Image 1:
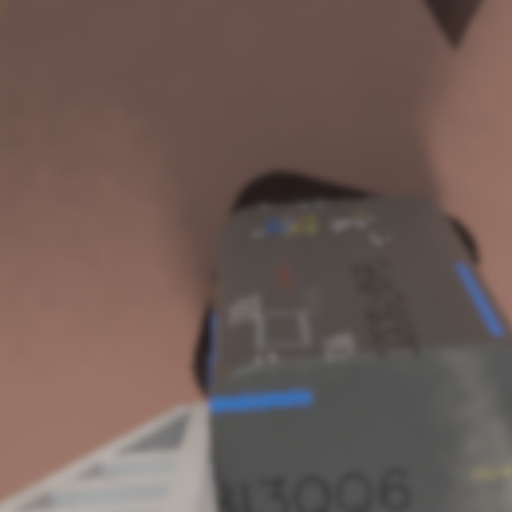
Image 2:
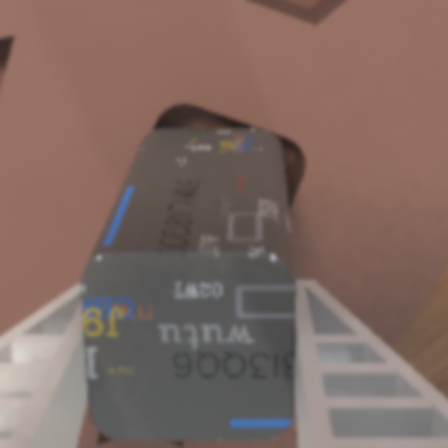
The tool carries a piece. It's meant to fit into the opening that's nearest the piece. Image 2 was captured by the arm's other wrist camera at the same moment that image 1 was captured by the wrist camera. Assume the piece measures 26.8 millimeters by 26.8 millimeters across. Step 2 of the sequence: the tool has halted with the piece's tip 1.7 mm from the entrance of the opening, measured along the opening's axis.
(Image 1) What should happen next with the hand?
Turn the piece 20° clockwise, as seen from its tail end. Then slide it straight in.
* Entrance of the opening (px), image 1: (335, 313)
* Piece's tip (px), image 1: (339, 313)
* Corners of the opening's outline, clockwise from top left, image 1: (245, 157), (492, 226), (420, 461), (180, 400)
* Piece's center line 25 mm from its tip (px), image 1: (353, 376)
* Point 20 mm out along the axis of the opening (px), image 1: (344, 356)
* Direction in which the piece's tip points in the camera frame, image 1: [-0.07, -0.29, 0.95]
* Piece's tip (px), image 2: (211, 197)
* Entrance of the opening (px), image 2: (214, 192)
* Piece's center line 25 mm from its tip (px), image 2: (204, 244)
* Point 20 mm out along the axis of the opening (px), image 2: (210, 231)
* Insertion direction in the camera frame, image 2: [0.00, -0.36, 0.93]
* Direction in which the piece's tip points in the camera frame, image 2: [0.01, -0.33, 0.94]
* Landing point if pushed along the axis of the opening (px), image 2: (212, 194)
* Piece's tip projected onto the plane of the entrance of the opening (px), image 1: (339, 310)

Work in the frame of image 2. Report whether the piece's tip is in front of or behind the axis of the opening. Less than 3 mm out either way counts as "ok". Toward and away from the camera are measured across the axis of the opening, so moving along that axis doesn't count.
ok
